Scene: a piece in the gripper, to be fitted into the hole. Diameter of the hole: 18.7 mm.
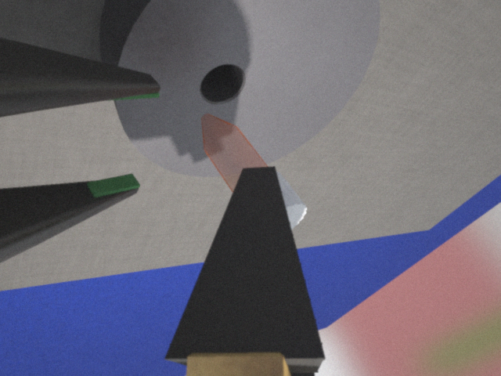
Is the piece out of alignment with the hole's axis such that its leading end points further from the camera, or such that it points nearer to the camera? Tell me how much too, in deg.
2.1 degrees nearer

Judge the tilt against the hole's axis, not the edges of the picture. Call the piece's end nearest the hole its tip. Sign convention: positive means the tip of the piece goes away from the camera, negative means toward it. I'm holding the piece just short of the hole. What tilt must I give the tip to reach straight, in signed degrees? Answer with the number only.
2.1

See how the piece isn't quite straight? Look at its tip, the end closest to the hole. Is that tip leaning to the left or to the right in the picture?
Left

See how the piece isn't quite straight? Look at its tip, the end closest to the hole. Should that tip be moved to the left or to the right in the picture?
Right

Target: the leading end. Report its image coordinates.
(205, 117)

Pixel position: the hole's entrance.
(223, 85)

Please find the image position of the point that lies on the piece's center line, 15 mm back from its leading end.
(223, 142)

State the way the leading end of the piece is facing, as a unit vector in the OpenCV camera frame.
[-0.51, -0.72, 0.48]

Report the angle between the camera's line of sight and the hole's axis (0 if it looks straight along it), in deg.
43.7

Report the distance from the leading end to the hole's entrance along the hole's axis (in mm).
14

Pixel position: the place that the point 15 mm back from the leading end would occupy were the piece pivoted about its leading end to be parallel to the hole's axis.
(219, 144)

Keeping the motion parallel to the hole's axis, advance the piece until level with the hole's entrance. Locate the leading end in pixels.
(194, 95)
